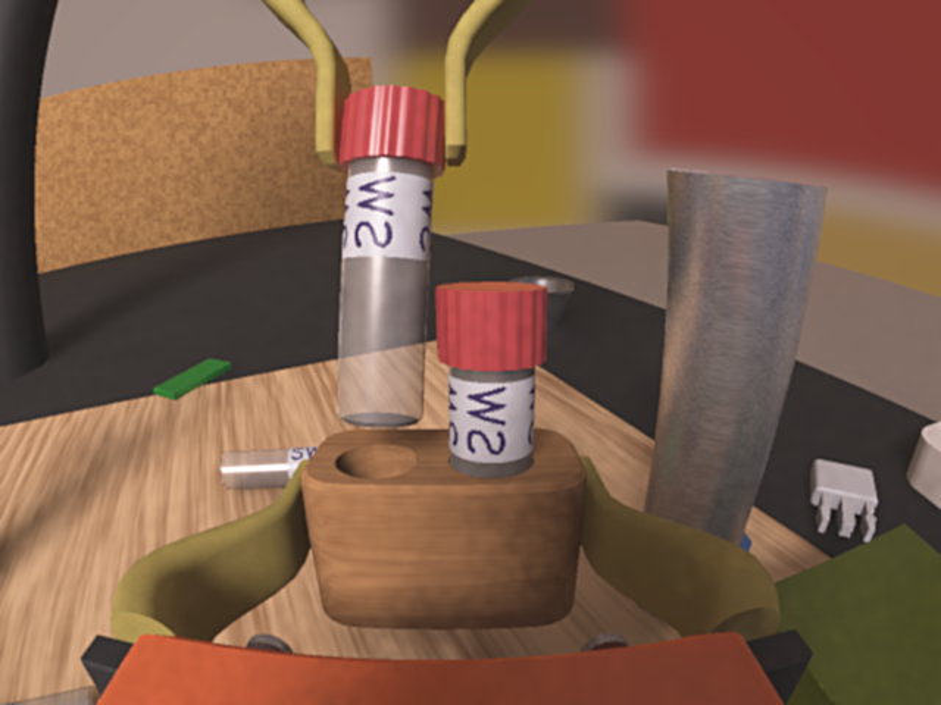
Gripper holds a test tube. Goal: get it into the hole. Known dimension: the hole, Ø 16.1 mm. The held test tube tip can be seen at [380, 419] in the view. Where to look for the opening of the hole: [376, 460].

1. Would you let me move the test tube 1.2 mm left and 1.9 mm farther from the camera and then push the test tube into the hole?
No. Swing the test tube's rear end 4° left and 7° closer to the camera, pivoting on its tip. Then make that move, and guide it straight in.

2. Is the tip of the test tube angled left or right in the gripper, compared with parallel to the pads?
left

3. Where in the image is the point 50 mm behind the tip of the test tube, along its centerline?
[393, 146]

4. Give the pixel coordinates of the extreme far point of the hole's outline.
[375, 444]

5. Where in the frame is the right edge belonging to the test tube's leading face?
[418, 420]

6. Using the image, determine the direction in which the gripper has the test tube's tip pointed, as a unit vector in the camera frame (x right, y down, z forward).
[-0.05, 1.00, 0.08]

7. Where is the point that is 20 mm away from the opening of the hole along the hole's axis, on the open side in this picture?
[370, 357]

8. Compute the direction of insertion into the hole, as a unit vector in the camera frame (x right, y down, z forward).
[0.01, 0.98, 0.21]

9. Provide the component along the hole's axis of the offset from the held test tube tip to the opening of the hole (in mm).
8.8 mm

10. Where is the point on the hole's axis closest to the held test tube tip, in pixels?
[373, 416]

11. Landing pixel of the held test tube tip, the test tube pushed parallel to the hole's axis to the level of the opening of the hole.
[383, 463]
